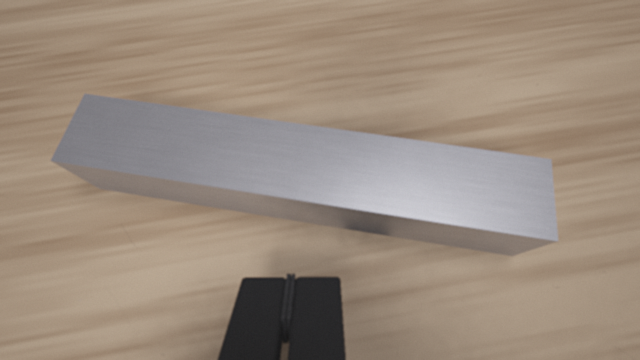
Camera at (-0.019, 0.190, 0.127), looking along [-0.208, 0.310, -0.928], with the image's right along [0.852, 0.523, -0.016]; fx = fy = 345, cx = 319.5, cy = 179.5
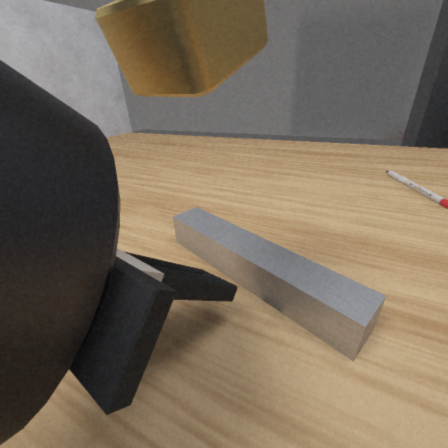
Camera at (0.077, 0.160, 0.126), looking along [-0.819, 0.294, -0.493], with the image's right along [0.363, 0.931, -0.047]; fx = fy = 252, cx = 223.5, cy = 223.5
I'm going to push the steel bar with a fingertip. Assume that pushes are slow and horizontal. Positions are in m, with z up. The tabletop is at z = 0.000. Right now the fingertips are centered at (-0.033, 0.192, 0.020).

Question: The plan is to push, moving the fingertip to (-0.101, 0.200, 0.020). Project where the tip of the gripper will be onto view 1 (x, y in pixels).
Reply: (138, 158)

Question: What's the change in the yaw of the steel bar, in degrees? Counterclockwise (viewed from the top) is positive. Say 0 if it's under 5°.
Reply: -8

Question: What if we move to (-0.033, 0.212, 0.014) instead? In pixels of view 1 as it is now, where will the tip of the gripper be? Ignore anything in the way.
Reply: (326, 234)
